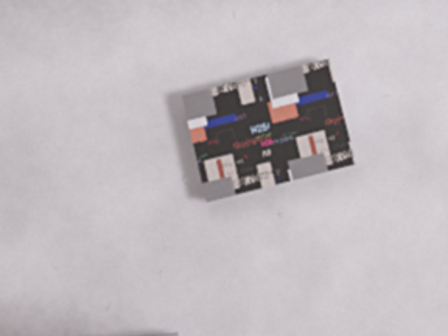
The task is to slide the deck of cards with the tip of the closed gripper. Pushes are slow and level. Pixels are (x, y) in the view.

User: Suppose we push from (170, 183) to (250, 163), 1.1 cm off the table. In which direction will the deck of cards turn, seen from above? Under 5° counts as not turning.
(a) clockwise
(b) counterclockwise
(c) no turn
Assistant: b
